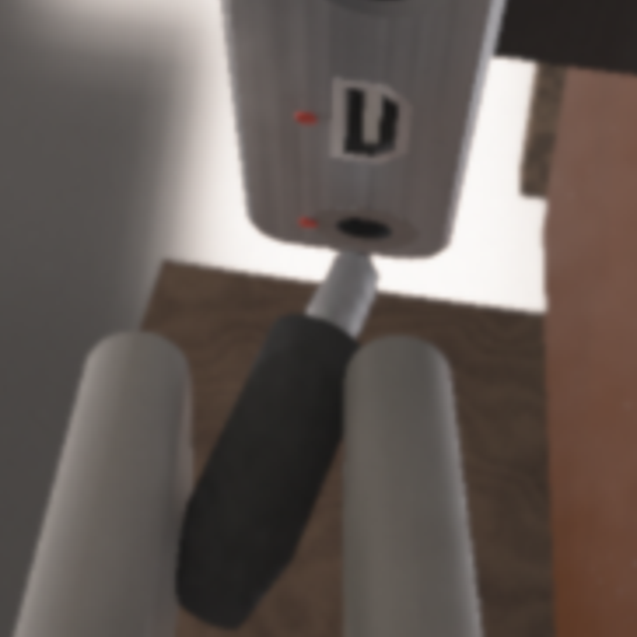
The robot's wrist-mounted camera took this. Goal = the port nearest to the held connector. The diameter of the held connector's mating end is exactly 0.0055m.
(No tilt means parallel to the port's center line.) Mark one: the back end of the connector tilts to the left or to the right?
left
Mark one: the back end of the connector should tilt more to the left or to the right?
right
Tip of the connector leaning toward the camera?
No
